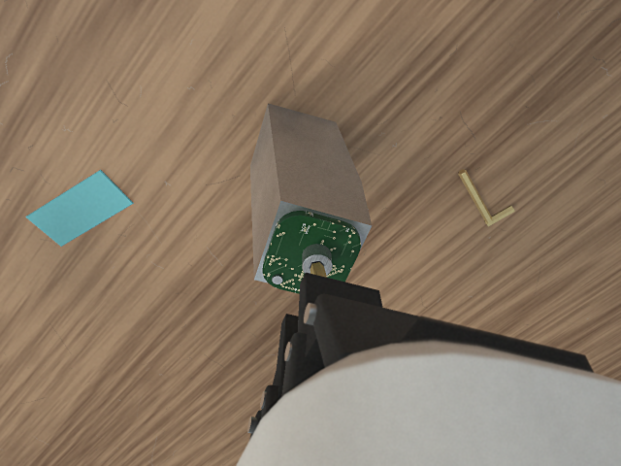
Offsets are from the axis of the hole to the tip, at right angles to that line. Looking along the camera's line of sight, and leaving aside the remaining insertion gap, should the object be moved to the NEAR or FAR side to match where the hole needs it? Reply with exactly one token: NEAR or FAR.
FAR
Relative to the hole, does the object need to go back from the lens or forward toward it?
Back from the lens, 4.2 mm.
